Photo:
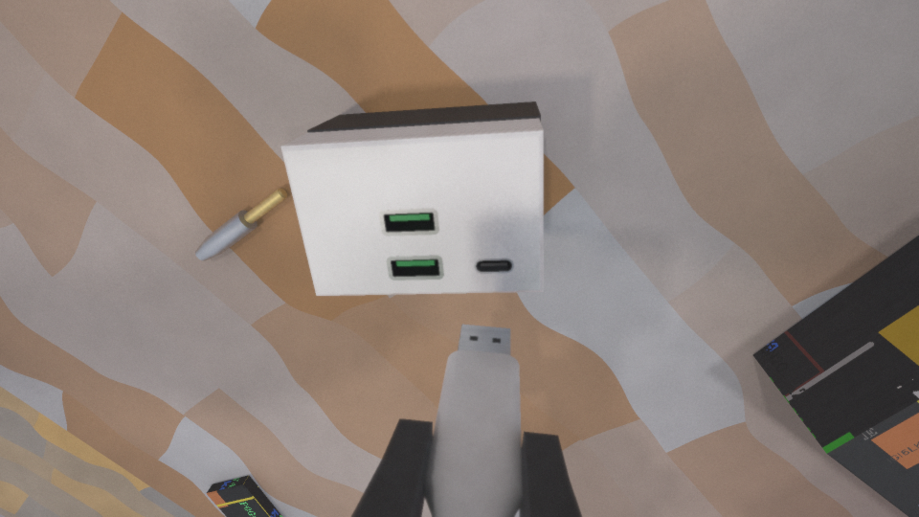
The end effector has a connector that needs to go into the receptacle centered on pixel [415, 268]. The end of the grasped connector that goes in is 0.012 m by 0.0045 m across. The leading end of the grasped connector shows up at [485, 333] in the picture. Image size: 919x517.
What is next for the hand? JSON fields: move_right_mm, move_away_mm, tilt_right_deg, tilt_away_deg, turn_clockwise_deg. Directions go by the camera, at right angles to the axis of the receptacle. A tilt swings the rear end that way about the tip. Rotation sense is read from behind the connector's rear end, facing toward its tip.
{"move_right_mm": -20.6, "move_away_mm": -9.4, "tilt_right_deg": 0, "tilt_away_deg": 0, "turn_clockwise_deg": -7}
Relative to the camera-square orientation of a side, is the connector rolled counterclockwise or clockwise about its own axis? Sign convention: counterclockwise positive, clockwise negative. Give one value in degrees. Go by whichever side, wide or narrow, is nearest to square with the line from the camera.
0.0
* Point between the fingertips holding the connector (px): [476, 440]
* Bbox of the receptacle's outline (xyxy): [390, 258, 440, 276]
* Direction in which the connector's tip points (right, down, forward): [0.10, -0.43, 0.90]
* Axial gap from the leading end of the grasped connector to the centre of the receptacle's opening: 0.0076 m
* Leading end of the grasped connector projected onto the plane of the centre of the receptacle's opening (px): [487, 316]
